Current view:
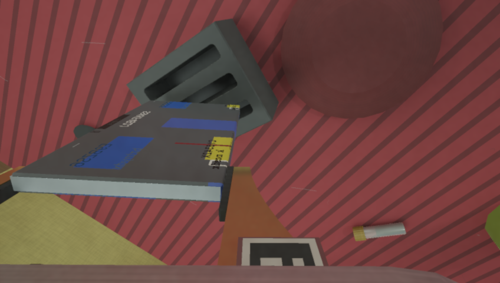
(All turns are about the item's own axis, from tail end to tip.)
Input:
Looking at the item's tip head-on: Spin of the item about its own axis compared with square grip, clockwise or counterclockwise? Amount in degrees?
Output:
counterclockwise, 3°

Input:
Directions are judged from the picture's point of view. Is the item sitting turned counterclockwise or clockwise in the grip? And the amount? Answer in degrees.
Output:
clockwise, 3°
